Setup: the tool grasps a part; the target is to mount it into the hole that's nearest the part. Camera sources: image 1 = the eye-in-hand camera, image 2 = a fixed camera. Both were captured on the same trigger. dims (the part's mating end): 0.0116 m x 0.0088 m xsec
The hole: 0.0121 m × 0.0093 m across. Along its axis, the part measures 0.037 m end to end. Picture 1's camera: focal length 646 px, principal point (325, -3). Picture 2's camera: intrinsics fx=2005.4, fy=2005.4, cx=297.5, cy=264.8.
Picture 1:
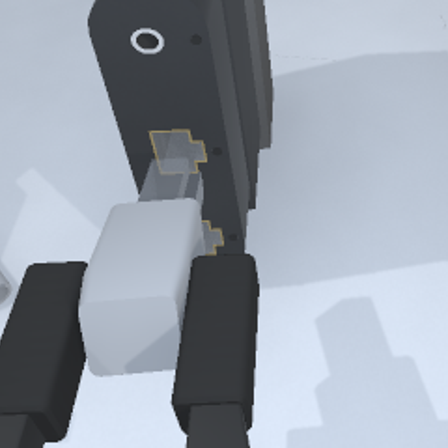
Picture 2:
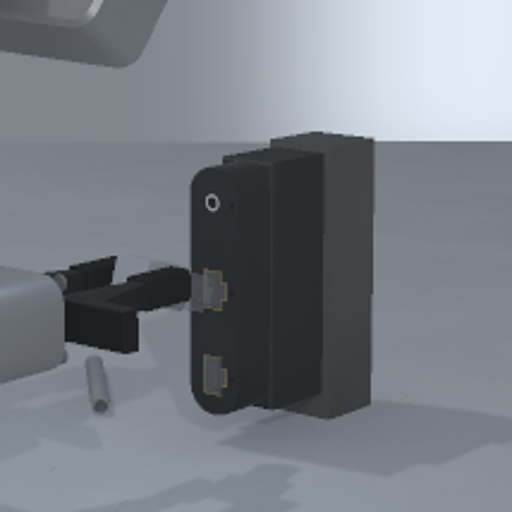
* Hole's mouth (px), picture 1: (174, 152)
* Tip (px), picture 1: (173, 184)
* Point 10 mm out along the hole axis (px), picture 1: (166, 193)
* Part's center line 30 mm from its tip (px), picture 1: (141, 301)
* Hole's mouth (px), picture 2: (212, 289)
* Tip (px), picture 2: (198, 293)
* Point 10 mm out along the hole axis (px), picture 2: (192, 295)
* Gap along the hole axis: 8.3 mm
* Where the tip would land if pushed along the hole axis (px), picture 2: (215, 289)
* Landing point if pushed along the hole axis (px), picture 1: (180, 151)

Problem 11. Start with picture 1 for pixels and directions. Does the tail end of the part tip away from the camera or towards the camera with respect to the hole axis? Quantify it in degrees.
Towards, 19°

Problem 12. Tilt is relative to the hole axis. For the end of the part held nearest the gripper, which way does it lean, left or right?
left

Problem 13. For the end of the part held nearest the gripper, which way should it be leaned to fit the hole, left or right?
right

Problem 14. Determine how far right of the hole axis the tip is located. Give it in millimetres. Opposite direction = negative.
1.0

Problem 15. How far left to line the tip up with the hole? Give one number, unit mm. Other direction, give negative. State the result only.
1.0

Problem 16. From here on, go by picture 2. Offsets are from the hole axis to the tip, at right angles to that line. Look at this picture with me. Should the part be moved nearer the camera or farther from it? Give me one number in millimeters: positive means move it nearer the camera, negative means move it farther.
-1.2 mm

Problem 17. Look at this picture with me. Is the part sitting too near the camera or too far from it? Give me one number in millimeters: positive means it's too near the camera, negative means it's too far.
+1.2 mm

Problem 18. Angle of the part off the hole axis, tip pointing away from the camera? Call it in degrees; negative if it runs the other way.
9

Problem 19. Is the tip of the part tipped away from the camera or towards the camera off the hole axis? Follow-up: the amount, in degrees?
Away, 9°
